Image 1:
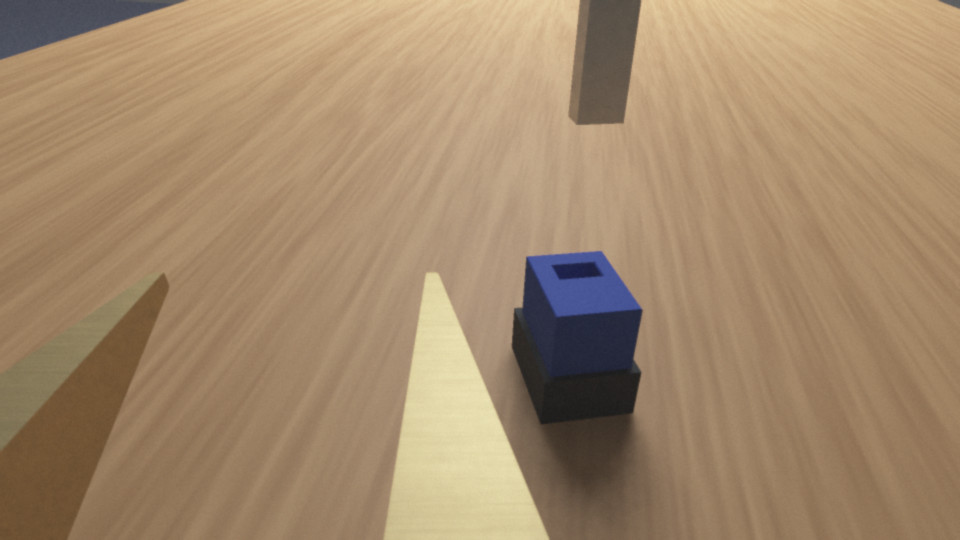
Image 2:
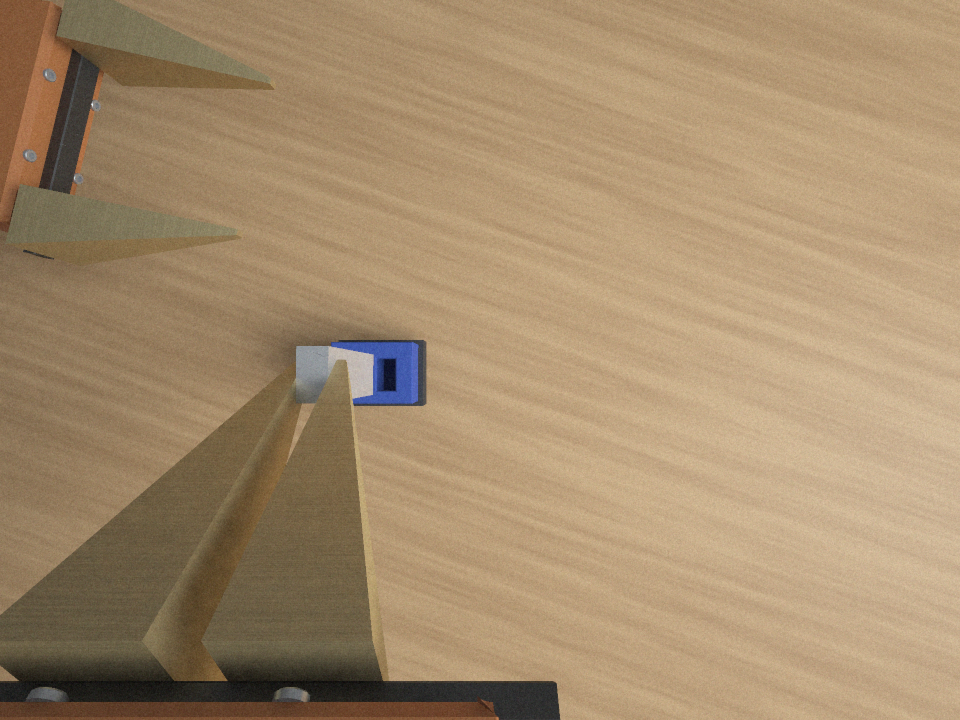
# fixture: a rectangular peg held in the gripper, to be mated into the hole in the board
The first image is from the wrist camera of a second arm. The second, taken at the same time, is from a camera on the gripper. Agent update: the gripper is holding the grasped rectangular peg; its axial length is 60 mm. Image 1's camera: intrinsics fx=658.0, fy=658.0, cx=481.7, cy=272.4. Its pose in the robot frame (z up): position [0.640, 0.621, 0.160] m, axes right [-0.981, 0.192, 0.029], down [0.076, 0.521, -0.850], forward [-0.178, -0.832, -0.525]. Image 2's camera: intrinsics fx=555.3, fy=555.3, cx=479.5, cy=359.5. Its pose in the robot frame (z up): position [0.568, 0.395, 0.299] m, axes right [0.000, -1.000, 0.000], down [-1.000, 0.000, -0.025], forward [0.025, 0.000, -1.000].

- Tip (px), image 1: (595, 119)
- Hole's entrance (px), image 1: (577, 270)
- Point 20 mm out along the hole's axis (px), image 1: (583, 218)
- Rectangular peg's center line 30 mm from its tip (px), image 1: (608, 14)
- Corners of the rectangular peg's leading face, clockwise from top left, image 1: (568, 116), (613, 114), (623, 123), (576, 125)
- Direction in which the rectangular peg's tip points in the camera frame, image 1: [-0.03, 0.85, 0.53]
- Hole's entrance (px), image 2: (385, 374)
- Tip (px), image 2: (361, 374)
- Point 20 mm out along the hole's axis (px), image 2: (377, 374)
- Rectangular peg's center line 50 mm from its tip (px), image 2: (323, 374)
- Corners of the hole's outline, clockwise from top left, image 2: (376, 358), (395, 358), (395, 391), (376, 391)
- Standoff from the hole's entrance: 0.053 m
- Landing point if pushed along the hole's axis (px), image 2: (386, 374)
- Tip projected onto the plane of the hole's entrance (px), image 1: (577, 270)
